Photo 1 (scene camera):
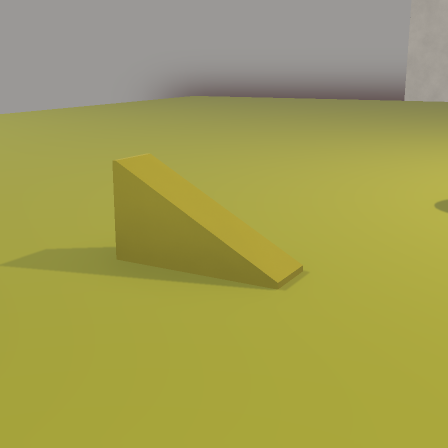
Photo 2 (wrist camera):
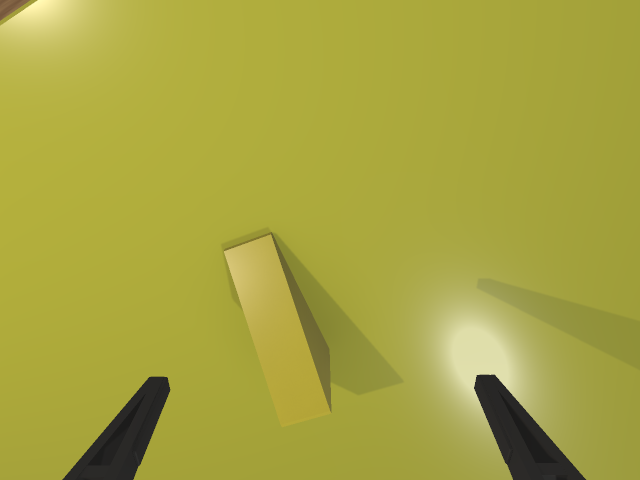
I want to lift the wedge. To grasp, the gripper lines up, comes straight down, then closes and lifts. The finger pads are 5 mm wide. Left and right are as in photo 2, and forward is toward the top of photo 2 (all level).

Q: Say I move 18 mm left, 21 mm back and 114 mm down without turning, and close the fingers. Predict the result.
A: The fingers miss it, and close on air.
